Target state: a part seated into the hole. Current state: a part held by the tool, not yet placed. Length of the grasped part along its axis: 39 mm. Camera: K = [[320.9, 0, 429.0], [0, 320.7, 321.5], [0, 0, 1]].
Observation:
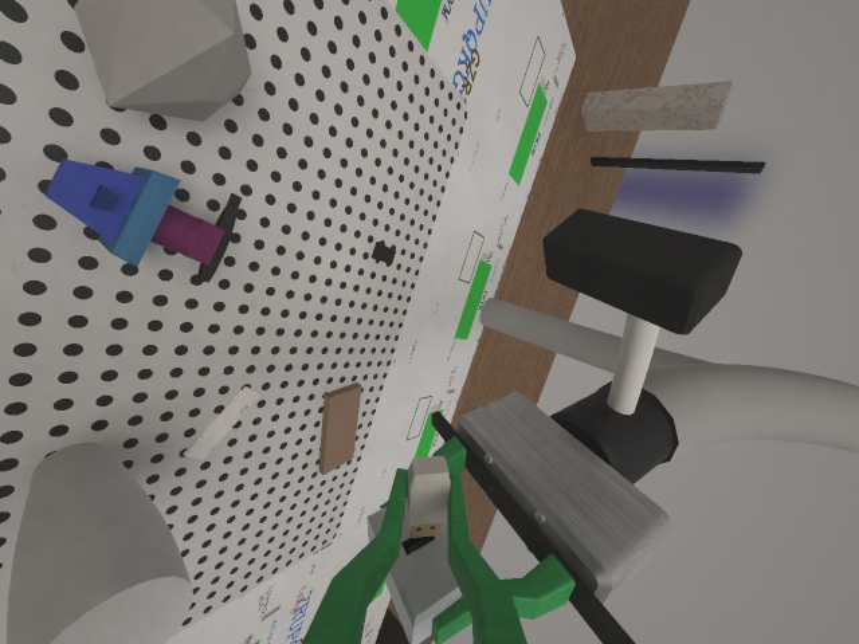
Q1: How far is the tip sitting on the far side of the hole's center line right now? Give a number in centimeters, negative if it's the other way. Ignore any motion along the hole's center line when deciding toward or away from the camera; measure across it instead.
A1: 0.22

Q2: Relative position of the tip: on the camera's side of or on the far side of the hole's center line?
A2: far side

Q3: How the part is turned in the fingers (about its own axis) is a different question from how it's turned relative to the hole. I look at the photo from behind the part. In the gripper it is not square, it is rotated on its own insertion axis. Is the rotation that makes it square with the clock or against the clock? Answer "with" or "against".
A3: with

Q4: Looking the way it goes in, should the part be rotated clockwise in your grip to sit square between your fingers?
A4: Yes

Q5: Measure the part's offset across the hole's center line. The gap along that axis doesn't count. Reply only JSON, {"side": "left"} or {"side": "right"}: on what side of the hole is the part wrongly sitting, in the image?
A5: {"side": "right"}

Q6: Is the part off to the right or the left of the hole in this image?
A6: The right

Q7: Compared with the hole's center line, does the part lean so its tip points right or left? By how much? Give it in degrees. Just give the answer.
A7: 0 degrees

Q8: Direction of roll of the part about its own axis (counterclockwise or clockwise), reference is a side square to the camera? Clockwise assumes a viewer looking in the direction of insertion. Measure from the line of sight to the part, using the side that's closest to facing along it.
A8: counterclockwise

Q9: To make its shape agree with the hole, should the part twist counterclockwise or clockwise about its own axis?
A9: counterclockwise

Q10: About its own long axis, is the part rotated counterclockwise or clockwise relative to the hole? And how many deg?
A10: clockwise, 23 degrees

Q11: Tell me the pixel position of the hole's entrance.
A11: (417, 540)

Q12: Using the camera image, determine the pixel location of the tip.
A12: (424, 531)

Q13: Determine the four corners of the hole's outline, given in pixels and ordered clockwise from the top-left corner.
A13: (401, 543), (428, 527), (434, 538), (407, 555)

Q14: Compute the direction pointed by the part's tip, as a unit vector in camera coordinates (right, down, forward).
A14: [-0.06, 0.89, 0.46]

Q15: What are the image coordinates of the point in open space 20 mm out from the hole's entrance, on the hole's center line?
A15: (420, 510)

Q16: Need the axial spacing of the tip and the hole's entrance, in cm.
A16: 0.31 cm

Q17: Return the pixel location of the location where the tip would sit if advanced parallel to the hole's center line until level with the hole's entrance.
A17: (423, 535)

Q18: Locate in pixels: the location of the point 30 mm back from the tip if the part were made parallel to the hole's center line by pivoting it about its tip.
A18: (428, 482)

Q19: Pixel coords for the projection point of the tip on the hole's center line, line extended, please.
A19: (418, 536)

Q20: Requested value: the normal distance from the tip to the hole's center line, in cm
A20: 0.32 cm
